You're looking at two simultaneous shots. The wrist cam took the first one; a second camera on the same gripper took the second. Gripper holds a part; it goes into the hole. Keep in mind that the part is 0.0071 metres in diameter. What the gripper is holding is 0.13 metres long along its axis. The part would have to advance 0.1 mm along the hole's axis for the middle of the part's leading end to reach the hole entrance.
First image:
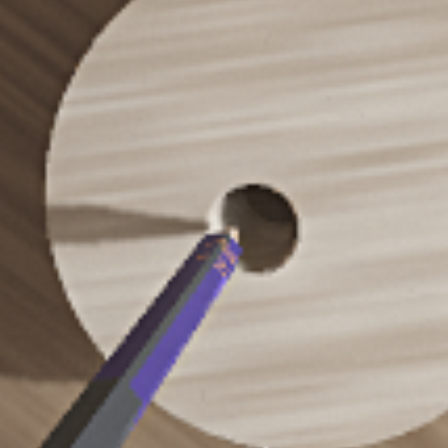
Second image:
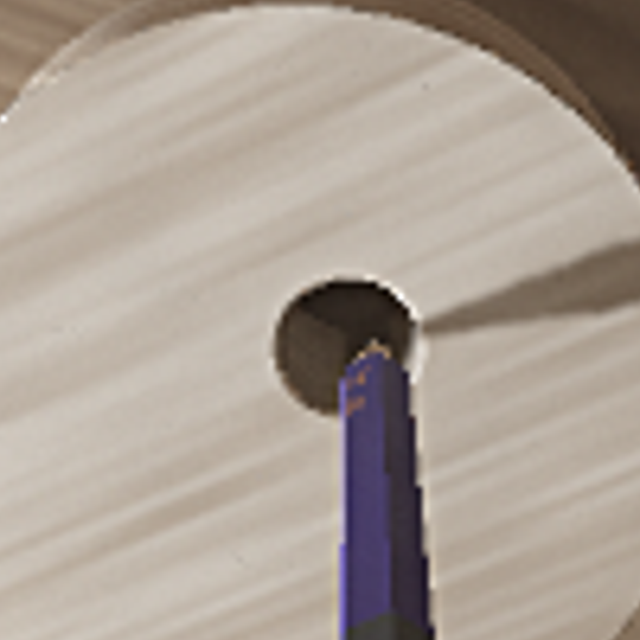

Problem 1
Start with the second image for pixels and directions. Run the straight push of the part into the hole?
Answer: Yes. It's lined up and straight, so push it straight in.
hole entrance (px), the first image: (252, 229)
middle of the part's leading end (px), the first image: (236, 228)
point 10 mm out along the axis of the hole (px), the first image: (241, 246)
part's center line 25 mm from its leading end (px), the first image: (203, 275)
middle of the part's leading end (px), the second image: (374, 343)
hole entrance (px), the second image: (348, 348)
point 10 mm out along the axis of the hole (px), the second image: (349, 379)
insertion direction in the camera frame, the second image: [0.05, -0.31, 0.95]
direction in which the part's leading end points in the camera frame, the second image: [0.05, -0.31, 0.95]
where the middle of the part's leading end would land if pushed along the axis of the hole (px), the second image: (374, 342)
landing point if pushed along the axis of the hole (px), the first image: (236, 228)

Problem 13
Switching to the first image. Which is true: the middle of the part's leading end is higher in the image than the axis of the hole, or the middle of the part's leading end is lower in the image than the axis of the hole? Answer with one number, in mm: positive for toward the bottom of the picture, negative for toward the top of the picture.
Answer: 0

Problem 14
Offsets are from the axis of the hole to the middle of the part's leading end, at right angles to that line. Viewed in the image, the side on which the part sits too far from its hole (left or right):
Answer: Left

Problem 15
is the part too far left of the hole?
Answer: yes
